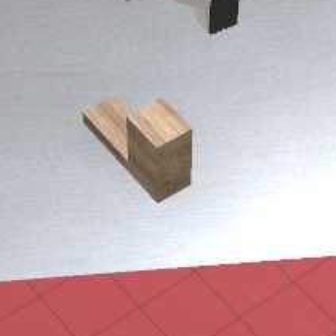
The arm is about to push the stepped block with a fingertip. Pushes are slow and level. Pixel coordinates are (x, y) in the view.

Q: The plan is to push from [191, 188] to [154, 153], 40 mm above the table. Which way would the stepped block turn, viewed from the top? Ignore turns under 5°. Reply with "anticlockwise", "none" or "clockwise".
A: clockwise
